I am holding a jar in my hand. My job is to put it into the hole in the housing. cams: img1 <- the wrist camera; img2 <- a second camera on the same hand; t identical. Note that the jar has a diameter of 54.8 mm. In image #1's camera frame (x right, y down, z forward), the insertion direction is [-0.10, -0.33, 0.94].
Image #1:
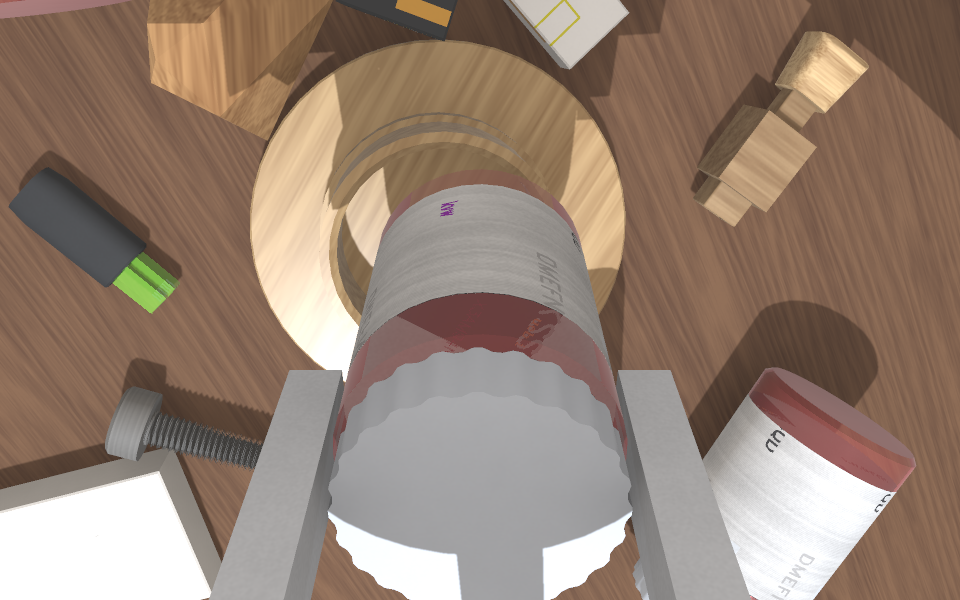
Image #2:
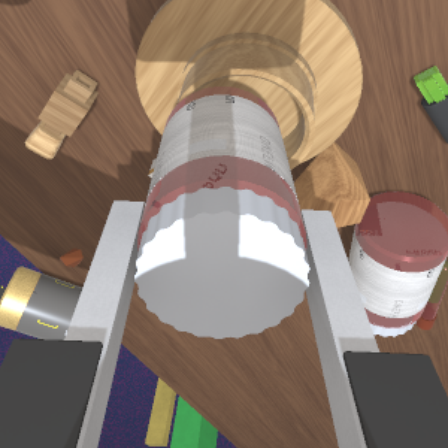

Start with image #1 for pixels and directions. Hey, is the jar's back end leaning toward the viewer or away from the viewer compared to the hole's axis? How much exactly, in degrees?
Away, 10°

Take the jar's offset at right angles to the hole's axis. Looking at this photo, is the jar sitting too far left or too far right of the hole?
It's sitting too far right.

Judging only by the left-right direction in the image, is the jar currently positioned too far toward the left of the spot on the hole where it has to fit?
No
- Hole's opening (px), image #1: (443, 256)
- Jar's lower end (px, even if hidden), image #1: (480, 262)
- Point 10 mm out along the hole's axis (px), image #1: (445, 266)
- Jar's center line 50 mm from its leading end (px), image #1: (480, 372)
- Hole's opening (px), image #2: (243, 131)
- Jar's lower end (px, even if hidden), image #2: (222, 139)
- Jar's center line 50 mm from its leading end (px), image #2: (222, 201)
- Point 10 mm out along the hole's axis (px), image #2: (241, 144)
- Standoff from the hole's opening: 7.5 mm
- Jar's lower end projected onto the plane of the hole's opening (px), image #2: (223, 129)
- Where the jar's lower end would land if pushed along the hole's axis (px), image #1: (477, 254)

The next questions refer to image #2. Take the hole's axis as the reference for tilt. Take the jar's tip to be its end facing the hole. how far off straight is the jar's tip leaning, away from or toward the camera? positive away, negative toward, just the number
+12°

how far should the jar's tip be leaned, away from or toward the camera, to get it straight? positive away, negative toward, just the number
-12°

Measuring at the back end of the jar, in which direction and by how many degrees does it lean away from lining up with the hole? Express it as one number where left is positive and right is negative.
-5°

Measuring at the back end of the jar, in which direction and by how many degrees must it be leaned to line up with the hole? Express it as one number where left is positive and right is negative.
+5°
